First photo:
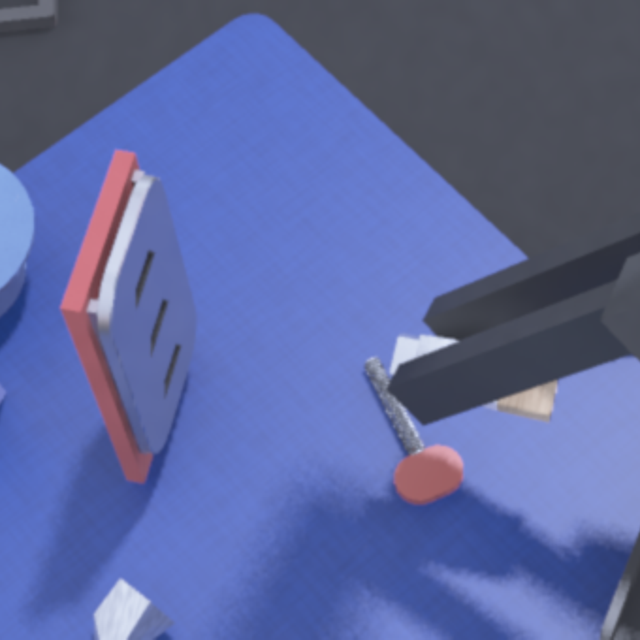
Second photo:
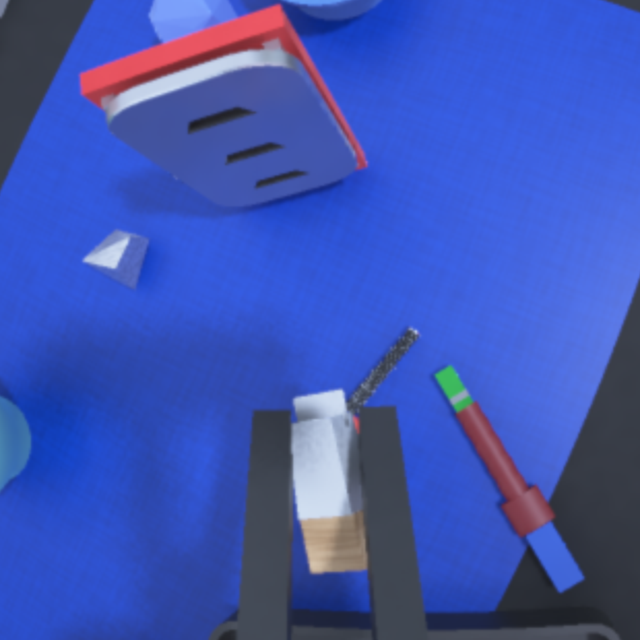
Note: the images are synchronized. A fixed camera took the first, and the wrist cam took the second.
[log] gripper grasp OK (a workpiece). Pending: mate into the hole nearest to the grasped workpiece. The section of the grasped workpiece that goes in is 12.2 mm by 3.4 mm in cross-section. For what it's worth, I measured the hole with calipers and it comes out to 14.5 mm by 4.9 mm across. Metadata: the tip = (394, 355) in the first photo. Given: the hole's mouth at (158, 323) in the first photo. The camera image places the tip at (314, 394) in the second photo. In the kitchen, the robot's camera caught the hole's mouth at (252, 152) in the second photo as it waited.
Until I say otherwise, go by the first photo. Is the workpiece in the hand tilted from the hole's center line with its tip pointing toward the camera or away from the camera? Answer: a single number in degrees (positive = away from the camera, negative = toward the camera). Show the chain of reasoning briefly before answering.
If it were straight, the workpiece would be seen about 83° from end-on
It's seen about 84° from end-on
Its tail end leans 84 - 83 = 1° away from the camera, so its tip points toward the camera
Answer: -1
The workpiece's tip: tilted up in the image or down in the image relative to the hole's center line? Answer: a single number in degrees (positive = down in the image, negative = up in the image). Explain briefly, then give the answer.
Tip at (394, 355)
30 mm back along its center line: (517, 383)
If it were straight, that would be at (518, 377)
The difference has a component of 5.5 px down in the image
At about 4.26 px/mm, that's 5.5 / 4.26 = 1.3 mm
Its tail end leans asin(1.3 / 30) = 2° that way, so its tip points up in the image
Answer: -2
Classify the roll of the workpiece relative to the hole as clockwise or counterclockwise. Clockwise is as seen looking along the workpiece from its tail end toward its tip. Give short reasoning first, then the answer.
Across its tip, its midline runs from (389, 378) to (399, 333)
Matched to the hole, that would run from (388, 376) to (400, 335)
So it's rolled about 17° counterclockwise
Answer: counterclockwise
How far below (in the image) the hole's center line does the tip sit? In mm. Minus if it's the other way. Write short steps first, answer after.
Tip at (394, 355), hole at (158, 323)
Gap along the axis ≈ 58.3 mm
Pushed straight in, it lands at (161, 314)
Its miss has a component of 9.6 px up in the image
Scale that way ≈ 4.12 px/mm
Offset = 9.6 / 4.12 = 2.3 mm
Answer: -2.3
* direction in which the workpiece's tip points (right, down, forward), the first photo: [-0.97, -0.20, 0.16]
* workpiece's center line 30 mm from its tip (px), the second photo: (340, 525)
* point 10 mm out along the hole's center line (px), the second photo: (260, 191)
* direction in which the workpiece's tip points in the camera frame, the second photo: [-0.19, -0.95, 0.24]
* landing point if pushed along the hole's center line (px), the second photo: (262, 149)
